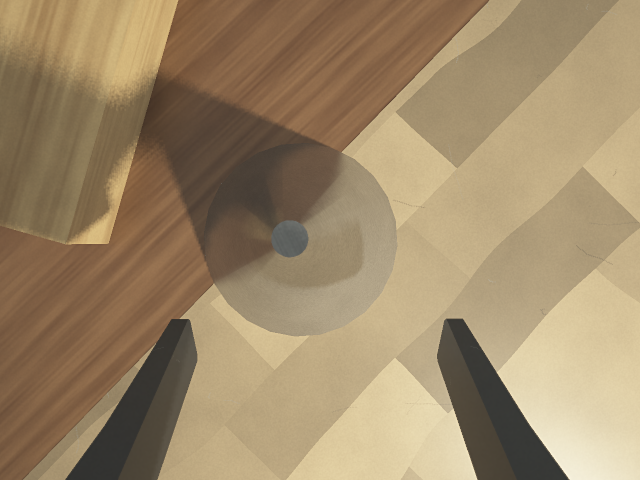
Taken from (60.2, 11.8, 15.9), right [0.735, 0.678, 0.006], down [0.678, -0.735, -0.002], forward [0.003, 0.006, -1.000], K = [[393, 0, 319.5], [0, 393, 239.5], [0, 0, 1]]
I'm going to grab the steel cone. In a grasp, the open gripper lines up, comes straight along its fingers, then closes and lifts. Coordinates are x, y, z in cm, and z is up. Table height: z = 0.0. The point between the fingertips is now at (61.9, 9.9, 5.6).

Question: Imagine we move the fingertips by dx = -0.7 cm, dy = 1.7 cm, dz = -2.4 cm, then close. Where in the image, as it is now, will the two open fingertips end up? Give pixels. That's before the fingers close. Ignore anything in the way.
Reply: (237, 266) and (437, 266)

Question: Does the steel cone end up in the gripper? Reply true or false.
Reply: false

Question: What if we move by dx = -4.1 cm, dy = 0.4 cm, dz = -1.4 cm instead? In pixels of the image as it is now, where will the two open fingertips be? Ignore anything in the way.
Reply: (118, 224) and (335, 224)

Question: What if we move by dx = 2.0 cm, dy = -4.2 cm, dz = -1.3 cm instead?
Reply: (161, 476) and (381, 475)

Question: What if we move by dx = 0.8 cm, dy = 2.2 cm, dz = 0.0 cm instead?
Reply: (272, 295) and (518, 295)
